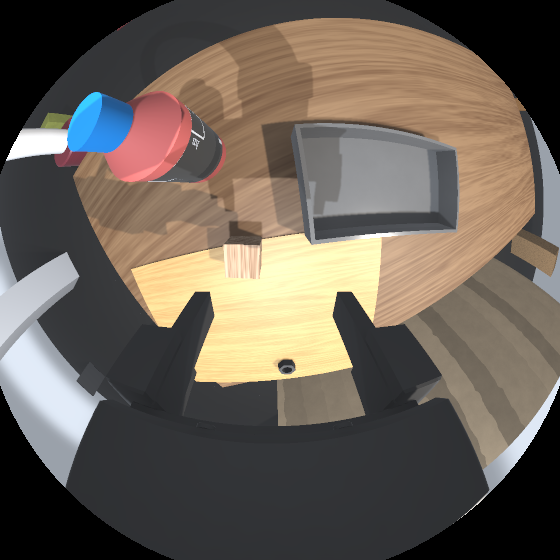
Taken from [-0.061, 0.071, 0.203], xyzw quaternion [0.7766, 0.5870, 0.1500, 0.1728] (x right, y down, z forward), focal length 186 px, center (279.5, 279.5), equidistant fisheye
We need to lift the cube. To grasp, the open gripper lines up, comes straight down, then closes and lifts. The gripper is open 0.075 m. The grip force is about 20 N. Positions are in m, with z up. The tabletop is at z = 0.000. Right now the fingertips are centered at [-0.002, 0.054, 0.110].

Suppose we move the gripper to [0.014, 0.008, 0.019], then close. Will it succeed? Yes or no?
No

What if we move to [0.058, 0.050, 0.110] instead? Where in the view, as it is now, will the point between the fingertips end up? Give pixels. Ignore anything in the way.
[290, 364]

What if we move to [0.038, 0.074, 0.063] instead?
[307, 304]
